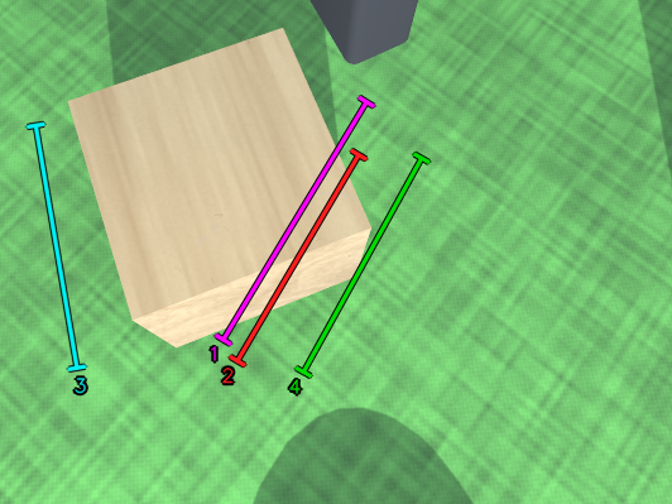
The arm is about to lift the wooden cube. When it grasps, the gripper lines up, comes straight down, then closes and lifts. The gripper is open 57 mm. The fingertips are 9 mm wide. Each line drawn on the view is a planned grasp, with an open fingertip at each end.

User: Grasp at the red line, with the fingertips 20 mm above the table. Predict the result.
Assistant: It slips out as the fingers close.
